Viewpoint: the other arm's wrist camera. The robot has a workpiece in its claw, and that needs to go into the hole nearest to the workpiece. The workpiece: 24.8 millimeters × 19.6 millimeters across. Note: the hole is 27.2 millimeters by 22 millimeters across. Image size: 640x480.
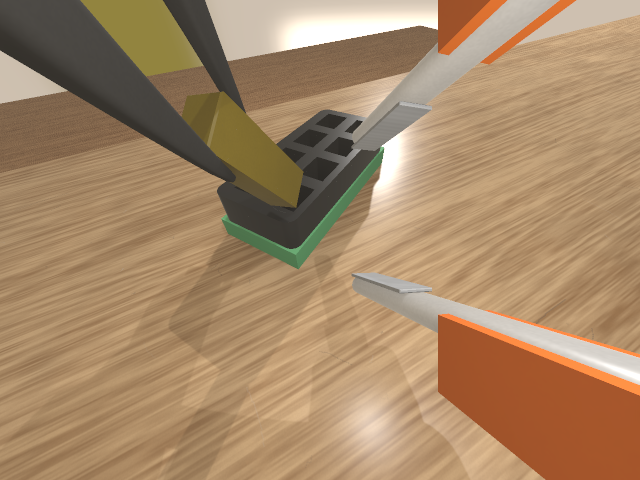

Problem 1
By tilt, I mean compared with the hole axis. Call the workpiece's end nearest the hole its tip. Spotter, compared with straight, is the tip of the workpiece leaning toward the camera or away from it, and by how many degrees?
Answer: Away from the camera, 26°
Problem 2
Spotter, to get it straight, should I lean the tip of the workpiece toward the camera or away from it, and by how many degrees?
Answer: Toward the camera, 26°
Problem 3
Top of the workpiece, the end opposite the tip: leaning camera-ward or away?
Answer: Camera-ward
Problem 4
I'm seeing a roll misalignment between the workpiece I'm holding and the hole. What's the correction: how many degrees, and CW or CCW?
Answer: 14° CW
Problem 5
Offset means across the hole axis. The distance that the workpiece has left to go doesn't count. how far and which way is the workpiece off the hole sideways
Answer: 2.3 mm left
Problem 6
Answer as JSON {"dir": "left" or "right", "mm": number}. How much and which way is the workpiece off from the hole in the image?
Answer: {"dir": "left", "mm": 2.3}
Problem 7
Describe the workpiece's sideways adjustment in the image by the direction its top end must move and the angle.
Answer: Right, 24°
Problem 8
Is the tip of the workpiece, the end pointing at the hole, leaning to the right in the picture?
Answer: Yes
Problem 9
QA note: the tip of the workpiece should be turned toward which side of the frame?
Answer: Left
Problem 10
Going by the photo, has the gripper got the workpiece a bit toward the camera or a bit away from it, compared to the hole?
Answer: A bit toward the camera, 5.4 mm.
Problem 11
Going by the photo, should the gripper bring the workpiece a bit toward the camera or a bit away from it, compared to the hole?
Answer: A bit away from the camera, 5.4 mm.
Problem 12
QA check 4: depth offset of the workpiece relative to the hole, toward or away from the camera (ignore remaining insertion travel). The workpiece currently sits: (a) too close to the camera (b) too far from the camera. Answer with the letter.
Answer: a
